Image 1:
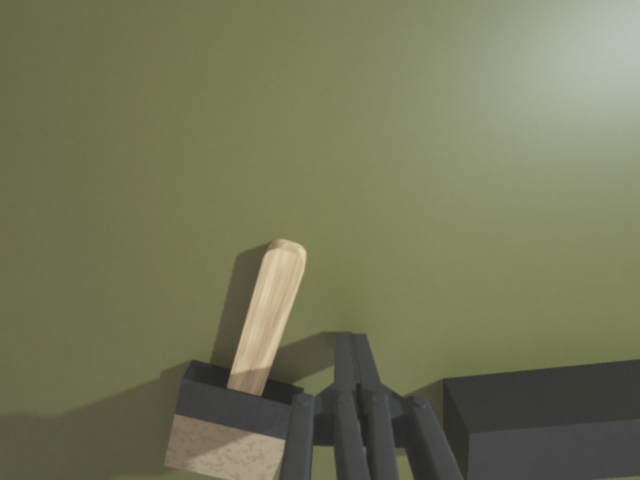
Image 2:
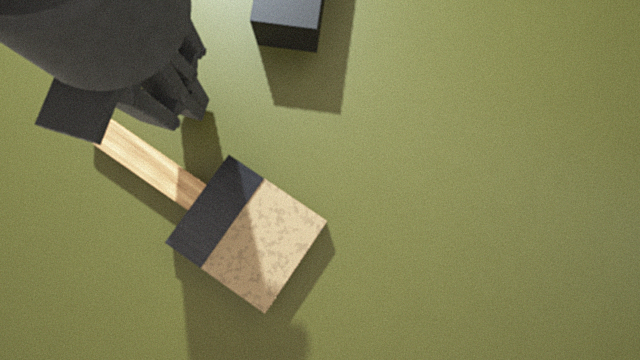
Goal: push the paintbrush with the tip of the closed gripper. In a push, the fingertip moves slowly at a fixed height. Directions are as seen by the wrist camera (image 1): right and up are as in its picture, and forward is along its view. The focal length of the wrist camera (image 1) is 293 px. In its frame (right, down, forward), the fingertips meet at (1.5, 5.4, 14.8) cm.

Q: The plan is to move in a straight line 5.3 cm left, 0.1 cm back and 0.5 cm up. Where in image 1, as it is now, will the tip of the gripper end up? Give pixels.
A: (245, 338)

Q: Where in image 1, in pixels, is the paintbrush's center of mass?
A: (241, 397)

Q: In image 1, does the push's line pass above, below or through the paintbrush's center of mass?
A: Above it

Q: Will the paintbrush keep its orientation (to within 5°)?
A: No
